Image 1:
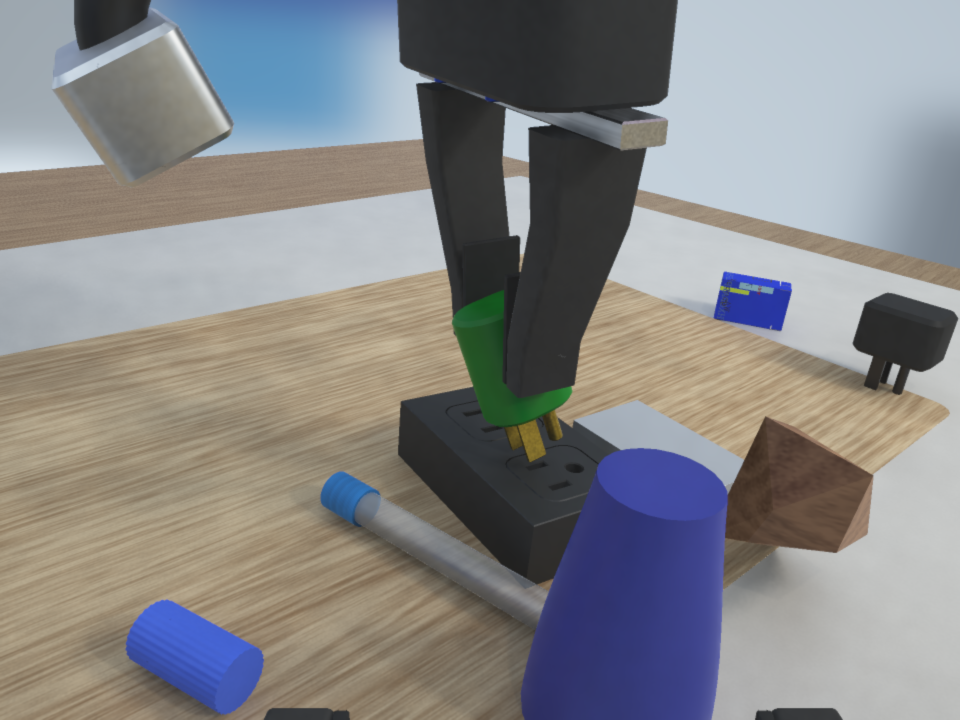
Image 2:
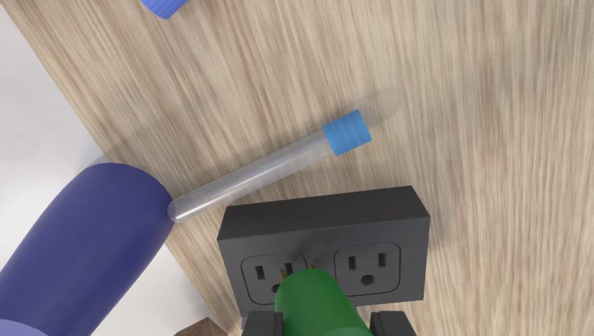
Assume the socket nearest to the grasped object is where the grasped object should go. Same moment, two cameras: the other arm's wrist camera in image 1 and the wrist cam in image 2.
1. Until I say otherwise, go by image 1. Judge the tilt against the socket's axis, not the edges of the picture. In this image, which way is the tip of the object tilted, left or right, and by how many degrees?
Right, 23 degrees
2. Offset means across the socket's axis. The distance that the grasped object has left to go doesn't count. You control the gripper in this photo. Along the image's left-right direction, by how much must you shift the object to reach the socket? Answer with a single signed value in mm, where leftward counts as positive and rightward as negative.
-7.4 mm
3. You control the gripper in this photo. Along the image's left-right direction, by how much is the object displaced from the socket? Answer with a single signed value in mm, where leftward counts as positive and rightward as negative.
+7.4 mm
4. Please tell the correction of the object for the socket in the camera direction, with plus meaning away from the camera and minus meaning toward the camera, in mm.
-5.9 mm
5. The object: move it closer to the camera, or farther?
Closer
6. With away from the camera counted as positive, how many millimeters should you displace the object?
-5.9 mm
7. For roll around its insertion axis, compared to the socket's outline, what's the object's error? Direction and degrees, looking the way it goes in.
Clockwise 7°
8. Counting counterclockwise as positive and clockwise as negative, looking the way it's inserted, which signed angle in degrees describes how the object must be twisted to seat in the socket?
7°
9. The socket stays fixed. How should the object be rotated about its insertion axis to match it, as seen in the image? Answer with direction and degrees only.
counterclockwise 7 degrees
